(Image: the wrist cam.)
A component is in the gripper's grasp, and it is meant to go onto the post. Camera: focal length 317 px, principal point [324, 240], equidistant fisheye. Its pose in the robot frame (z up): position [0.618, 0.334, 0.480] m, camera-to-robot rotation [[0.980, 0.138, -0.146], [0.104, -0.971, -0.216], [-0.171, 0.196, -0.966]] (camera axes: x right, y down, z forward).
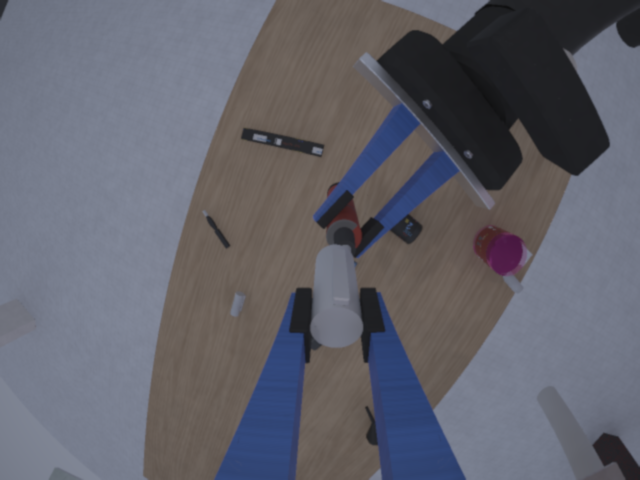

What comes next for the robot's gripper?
Move the component 5 mm right. Then slide it straight on.

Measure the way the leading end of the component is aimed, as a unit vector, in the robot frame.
[-0.17, 0.19, -0.97]

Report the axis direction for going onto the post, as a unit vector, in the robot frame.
[-0.17, 0.19, -0.97]

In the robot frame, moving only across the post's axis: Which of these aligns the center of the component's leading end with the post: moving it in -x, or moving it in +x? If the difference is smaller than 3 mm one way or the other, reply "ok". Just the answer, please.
+x

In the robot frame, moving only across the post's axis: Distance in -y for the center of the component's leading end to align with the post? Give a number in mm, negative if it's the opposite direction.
-1

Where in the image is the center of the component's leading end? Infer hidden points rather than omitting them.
[334, 261]

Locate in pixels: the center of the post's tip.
[346, 260]

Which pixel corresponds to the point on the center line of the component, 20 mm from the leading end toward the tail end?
[335, 286]

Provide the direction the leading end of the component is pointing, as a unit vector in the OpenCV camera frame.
[0.02, -0.40, 0.92]

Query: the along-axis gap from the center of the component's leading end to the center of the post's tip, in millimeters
1

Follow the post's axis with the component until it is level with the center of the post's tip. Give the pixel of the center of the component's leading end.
[334, 260]

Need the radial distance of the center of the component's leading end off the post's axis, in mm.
5
